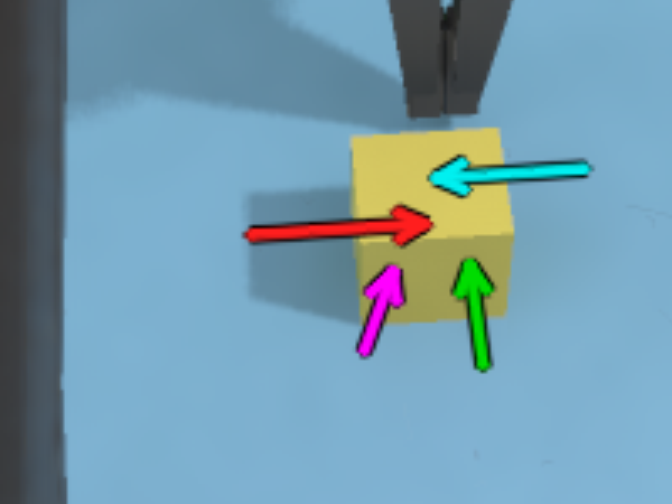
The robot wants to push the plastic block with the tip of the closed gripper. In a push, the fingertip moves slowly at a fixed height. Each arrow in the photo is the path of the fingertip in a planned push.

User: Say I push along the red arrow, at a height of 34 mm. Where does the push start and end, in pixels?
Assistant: From (251, 234) to (425, 223)

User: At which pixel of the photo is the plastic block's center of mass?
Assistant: (429, 227)

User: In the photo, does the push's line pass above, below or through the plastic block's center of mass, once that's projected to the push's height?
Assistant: Below it

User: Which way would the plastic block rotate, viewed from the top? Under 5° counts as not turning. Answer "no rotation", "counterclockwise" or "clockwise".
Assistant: counterclockwise
